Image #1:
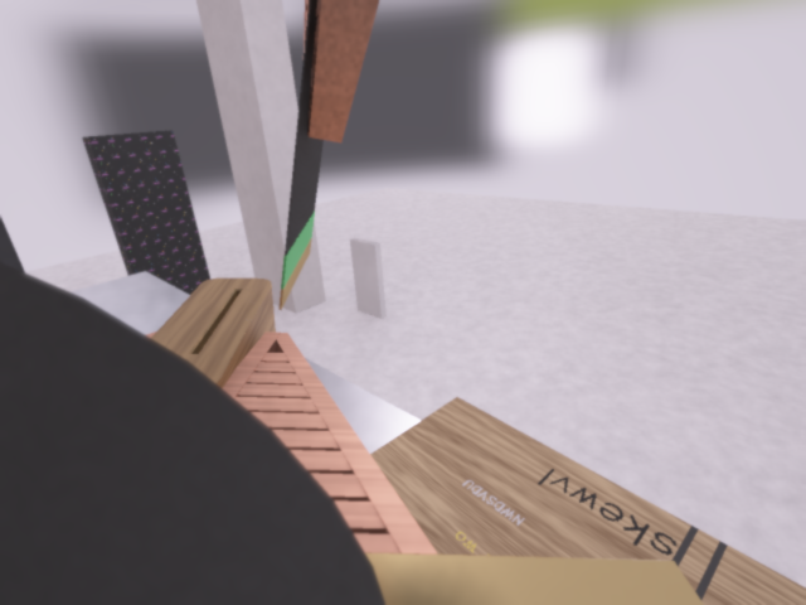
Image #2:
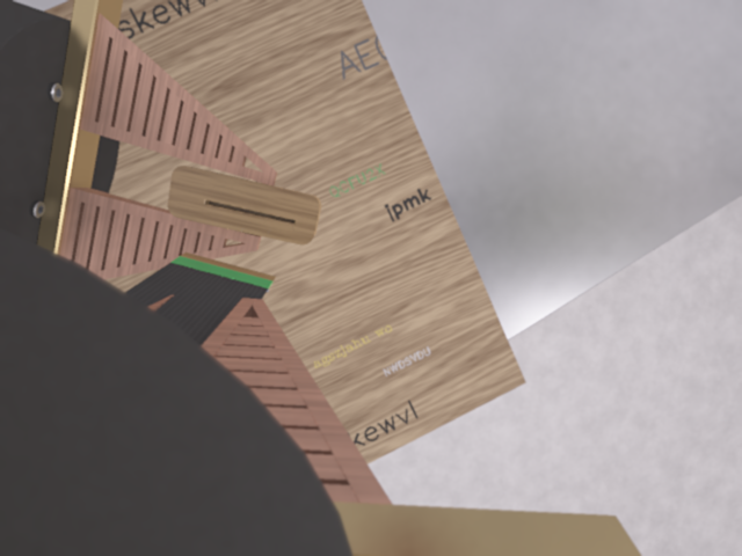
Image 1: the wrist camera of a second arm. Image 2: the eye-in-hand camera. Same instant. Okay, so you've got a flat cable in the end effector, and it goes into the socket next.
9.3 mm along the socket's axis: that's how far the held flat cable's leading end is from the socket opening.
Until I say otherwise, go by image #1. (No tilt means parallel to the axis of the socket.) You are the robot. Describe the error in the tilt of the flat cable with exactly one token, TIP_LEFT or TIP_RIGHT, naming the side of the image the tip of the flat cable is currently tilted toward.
TIP_LEFT
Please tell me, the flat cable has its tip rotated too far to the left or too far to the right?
Too far to the left.
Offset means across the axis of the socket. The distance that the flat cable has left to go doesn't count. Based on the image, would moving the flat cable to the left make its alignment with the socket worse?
No
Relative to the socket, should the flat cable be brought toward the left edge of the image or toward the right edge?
It should be brought toward the left edge.
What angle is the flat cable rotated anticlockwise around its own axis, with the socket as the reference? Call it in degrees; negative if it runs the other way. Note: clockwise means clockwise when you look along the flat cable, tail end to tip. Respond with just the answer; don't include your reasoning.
-3
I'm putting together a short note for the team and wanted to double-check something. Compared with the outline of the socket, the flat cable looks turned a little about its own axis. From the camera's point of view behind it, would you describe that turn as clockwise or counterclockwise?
Clockwise
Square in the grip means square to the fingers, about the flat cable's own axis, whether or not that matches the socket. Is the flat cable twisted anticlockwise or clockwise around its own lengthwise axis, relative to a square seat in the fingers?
Clockwise
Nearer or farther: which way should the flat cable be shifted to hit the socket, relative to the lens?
Farther
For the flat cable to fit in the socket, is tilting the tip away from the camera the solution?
No
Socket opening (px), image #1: [219, 316]
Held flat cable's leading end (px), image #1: [296, 277]
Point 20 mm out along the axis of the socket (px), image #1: [205, 221]
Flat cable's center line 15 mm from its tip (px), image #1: [304, 203]
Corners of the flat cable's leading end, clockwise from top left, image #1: [307, 254], [309, 254], [282, 308], [279, 307]
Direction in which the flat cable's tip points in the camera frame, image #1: [-0.20, 0.88, 0.43]
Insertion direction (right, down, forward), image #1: [-0.03, 0.91, 0.41]
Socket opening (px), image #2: [250, 212]
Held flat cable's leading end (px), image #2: [231, 265]
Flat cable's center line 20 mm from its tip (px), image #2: [206, 288]
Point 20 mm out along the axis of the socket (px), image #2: [234, 214]
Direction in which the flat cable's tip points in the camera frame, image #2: [0.01, -0.34, 0.94]
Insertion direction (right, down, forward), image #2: [-0.06, -0.19, 0.98]
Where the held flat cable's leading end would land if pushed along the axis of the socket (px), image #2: [238, 260]
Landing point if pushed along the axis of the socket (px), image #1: [299, 319]
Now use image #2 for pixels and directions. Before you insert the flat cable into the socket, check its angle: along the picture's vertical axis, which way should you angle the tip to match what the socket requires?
Down
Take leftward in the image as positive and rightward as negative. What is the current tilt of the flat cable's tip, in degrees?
-4°
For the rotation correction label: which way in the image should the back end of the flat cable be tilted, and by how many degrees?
Right, 4°
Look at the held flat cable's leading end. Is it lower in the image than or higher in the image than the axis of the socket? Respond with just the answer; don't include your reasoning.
Lower
